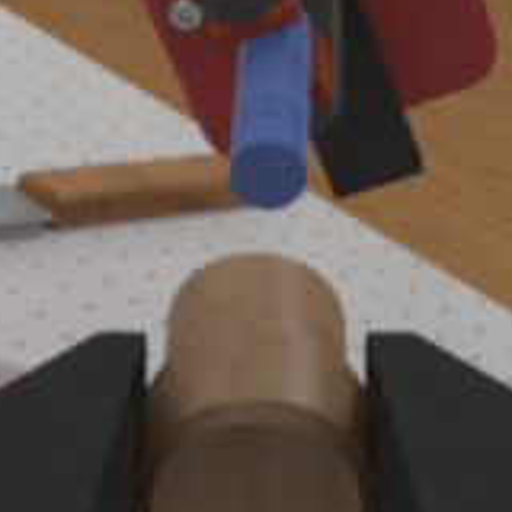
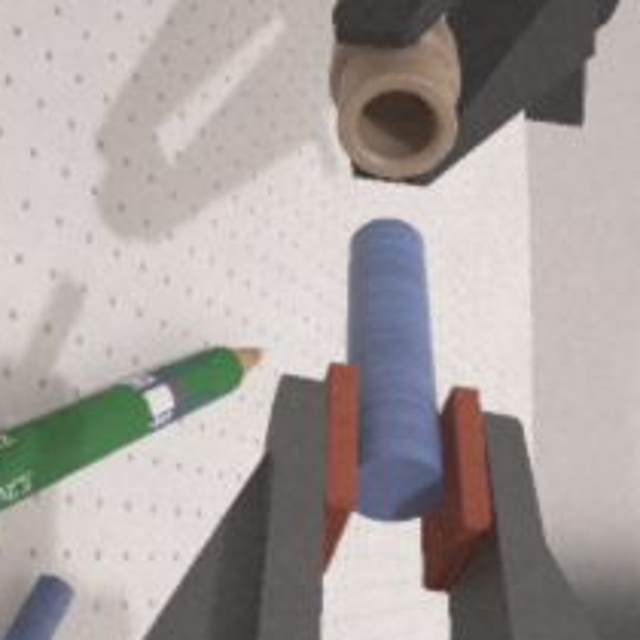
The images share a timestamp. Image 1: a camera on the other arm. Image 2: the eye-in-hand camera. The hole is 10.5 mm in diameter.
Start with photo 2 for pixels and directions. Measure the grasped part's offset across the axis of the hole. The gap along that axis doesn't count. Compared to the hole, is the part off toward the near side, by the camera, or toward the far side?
Toward the near side, 1 mm.
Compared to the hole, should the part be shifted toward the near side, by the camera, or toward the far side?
Toward the far side, 1 mm.
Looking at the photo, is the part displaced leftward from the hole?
Yes
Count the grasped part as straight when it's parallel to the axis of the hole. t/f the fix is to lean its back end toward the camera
false
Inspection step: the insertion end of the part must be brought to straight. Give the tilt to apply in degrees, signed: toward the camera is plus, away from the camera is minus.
2.0°
